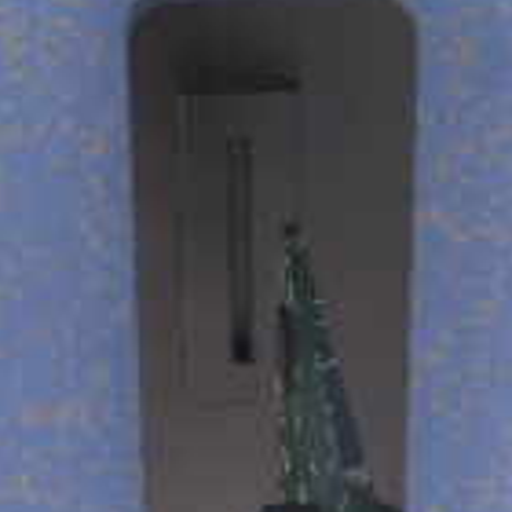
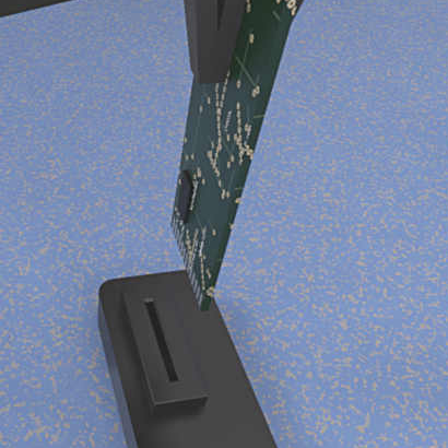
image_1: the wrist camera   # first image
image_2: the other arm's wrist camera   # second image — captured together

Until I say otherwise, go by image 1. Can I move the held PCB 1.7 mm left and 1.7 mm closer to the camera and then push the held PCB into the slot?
Yes. It's already straight, so go ahead.
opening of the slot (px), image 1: (242,253)
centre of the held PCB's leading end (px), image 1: (285,348)
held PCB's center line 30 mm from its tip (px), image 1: (312,474)
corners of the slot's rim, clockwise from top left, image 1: (232,142), (249,141), (252,359), (235,359)
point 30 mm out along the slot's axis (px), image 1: (266,341)
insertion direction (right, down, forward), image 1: [-0.06, -0.35, 0.93]
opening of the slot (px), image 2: (161,337)
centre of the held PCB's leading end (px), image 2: (188,265)
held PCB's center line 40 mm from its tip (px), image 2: (224,90)
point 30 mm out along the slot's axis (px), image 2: (178,260)
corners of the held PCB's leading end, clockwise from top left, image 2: (170,226), (176,225), (208,311), (200,312)
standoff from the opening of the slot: 29.0 mm
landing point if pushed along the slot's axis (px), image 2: (169,340)
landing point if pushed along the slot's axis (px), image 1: (259,262)
